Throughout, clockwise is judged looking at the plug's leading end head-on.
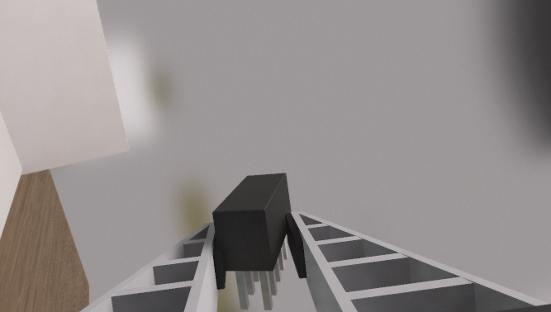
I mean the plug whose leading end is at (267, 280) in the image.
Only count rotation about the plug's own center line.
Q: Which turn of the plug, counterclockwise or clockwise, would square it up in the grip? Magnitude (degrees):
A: Clockwise, 17°

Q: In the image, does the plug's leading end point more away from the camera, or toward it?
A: Away

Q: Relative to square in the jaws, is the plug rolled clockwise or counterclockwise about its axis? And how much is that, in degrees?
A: Counterclockwise, 17°
